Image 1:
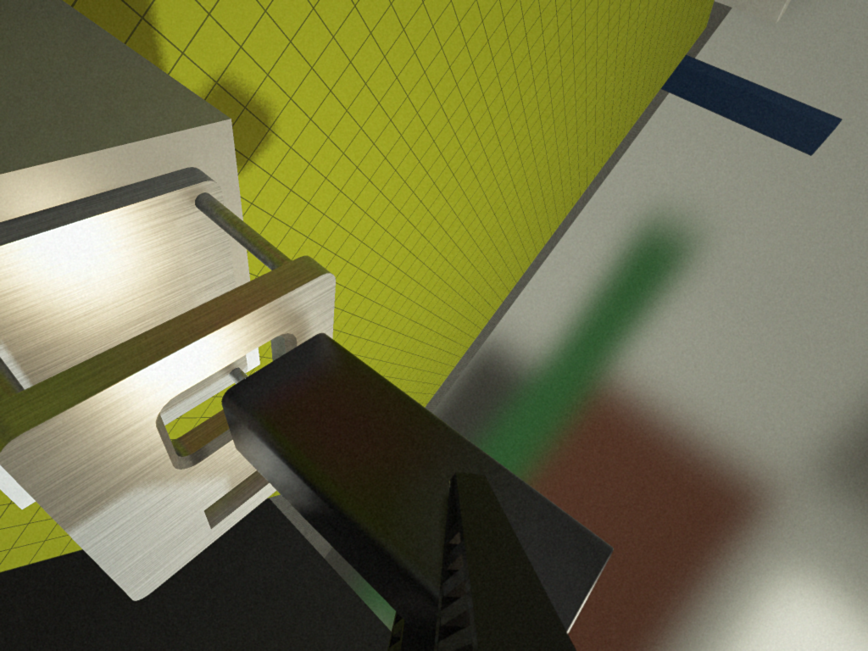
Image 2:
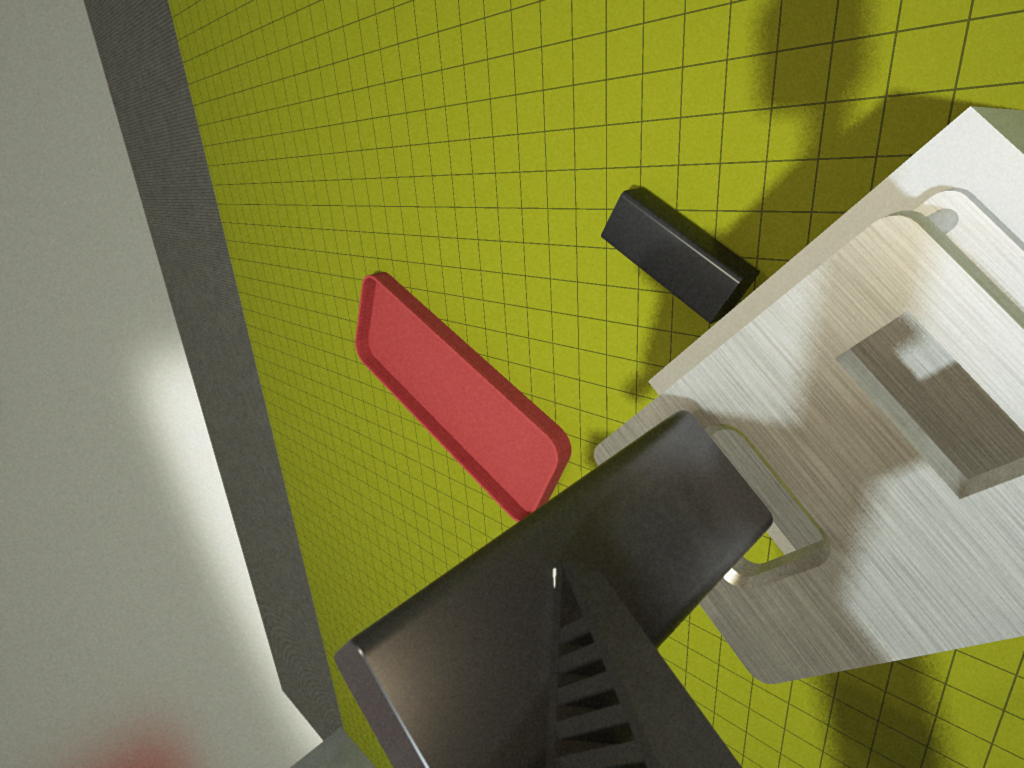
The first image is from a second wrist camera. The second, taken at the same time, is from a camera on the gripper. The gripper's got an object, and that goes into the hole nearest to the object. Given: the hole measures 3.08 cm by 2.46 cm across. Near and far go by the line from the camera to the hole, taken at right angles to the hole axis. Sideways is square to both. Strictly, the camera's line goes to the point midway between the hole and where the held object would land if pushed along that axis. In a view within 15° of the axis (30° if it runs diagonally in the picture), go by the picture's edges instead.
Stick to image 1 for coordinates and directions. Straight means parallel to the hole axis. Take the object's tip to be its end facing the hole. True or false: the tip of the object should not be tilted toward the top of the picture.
False

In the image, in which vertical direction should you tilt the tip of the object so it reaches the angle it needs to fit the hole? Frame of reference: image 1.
Up

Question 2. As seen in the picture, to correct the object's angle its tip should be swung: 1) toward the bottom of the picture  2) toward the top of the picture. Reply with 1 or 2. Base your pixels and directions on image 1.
2

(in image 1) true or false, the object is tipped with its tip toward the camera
false

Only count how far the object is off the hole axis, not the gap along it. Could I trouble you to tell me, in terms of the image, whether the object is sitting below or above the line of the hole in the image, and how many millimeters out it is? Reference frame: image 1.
Above, 8.7 mm

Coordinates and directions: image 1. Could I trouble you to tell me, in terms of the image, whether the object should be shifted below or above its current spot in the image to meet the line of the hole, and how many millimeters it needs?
Below, 8.7 mm

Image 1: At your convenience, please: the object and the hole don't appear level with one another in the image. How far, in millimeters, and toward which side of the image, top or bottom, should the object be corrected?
Toward the bottom, 8.7 mm

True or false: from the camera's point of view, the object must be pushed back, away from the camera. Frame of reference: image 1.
False

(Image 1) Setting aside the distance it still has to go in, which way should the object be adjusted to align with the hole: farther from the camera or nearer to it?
Nearer
